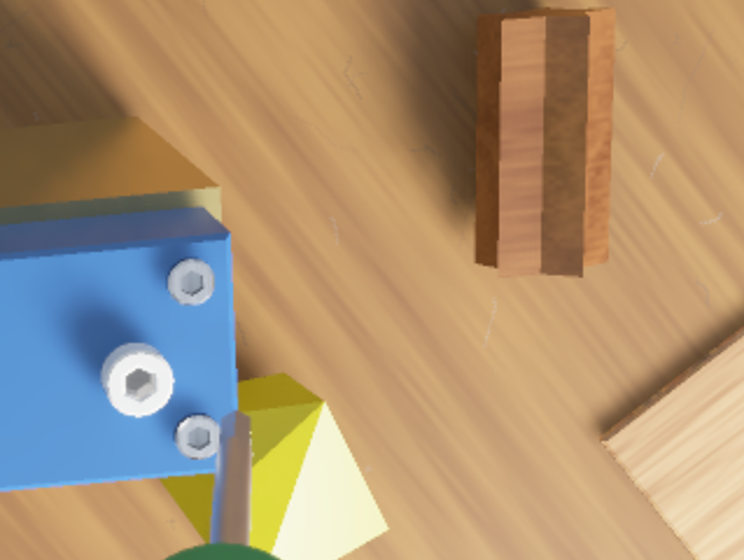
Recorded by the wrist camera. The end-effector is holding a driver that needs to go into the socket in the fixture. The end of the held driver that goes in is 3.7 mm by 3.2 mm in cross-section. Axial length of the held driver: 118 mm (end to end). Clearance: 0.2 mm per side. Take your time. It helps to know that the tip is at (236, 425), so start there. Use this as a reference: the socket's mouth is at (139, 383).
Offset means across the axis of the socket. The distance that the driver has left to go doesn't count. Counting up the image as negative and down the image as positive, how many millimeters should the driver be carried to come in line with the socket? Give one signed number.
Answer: +4 mm
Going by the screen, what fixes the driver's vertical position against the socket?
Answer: Bring it lower
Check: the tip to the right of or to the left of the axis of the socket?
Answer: right
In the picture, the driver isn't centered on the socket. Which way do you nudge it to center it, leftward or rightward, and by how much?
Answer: Leftward, 6 mm
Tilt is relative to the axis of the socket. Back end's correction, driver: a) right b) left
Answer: a
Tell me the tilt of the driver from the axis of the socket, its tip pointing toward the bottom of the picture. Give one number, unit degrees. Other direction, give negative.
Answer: -3
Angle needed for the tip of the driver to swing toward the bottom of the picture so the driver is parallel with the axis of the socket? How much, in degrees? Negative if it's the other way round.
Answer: 3
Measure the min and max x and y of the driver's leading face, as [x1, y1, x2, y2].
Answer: [221, 409, 251, 440]
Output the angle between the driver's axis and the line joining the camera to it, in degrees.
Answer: 17
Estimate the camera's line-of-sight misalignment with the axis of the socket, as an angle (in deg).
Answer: 16
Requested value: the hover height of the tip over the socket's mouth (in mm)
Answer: 35
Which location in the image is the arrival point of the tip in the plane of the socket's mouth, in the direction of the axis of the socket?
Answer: (185, 352)
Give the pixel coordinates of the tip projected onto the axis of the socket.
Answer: (183, 460)
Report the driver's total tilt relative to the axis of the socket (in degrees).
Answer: 11
